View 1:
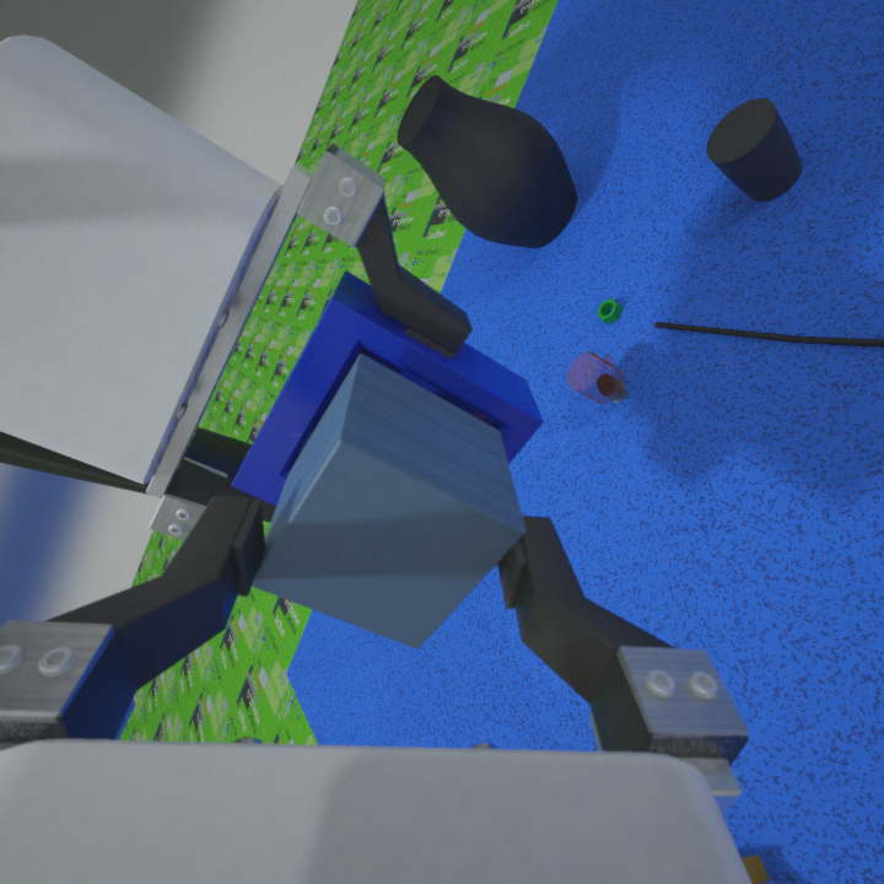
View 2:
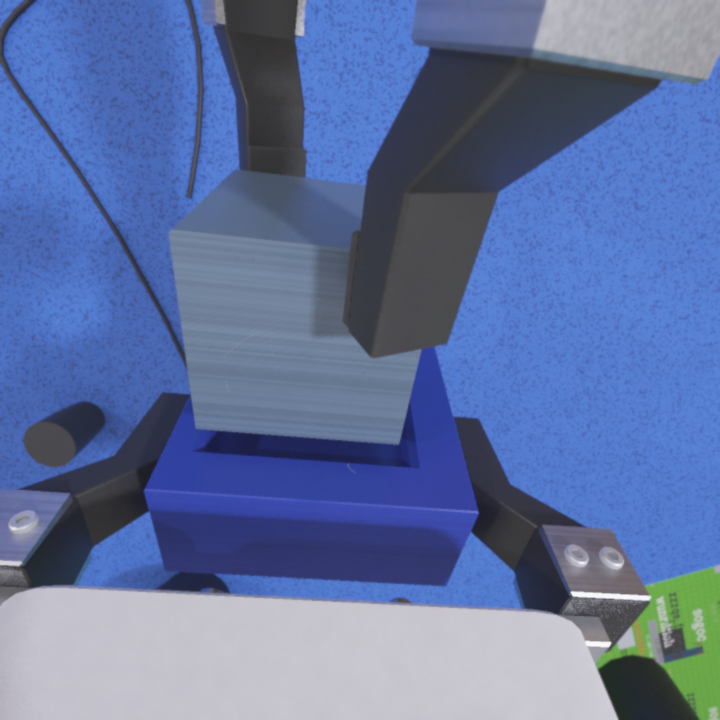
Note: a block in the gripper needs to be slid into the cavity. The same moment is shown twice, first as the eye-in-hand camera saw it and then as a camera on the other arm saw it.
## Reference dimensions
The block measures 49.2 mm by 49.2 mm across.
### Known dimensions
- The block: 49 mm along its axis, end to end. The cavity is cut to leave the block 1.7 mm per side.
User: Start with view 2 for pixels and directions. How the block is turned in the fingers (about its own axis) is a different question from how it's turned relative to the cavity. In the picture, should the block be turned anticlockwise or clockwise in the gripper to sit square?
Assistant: anticlockwise
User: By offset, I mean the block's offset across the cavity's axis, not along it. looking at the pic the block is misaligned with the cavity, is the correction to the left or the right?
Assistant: to the right
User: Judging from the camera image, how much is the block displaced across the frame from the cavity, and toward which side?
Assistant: 3 mm toward the left
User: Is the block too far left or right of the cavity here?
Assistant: left
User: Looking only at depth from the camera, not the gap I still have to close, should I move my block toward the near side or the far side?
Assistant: Toward the far side.
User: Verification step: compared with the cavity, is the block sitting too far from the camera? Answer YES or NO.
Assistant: NO
